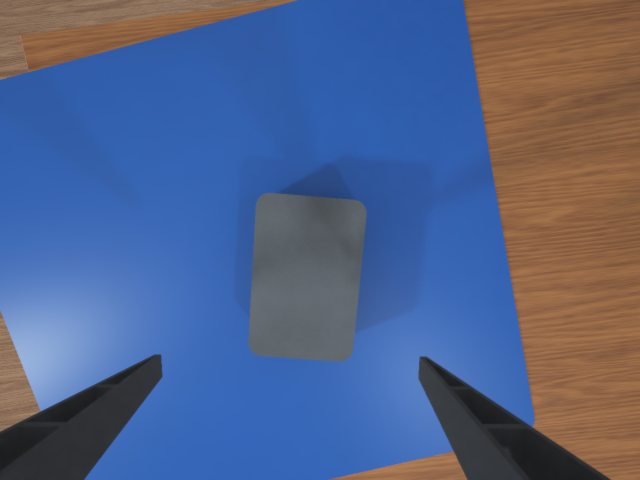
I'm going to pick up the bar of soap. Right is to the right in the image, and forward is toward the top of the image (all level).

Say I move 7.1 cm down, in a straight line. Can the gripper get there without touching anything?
Yes.
